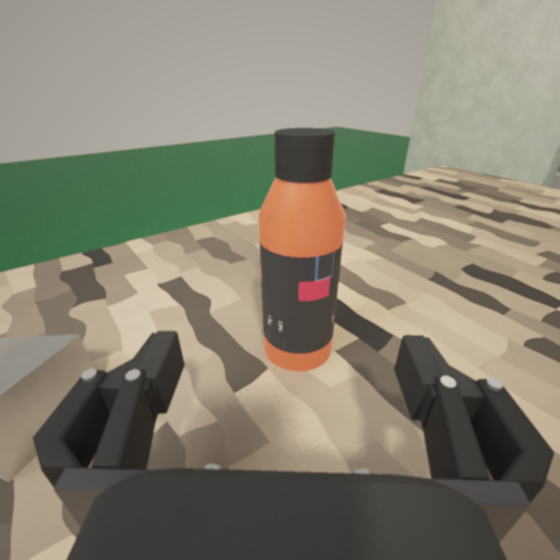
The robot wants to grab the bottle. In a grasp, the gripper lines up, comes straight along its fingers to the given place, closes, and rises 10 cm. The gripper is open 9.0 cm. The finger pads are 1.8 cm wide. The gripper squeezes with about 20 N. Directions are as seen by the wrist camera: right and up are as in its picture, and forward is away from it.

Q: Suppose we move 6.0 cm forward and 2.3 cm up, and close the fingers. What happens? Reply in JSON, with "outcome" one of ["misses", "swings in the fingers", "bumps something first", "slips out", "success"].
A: {"outcome": "success"}

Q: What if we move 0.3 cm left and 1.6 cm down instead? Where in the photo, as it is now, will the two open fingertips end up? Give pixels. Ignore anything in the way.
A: (174, 387) and (390, 392)

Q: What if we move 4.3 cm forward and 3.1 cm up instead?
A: (205, 275) and (369, 277)

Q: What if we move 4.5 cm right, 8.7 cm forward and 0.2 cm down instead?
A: (284, 324) and (417, 327)

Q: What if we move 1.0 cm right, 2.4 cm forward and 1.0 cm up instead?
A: (217, 317) and (400, 320)

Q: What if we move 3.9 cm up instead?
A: (181, 255) and (397, 258)

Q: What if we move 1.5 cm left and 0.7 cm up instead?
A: (147, 332) and (362, 335)

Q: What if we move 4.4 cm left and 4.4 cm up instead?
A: (76, 244) and (290, 246)
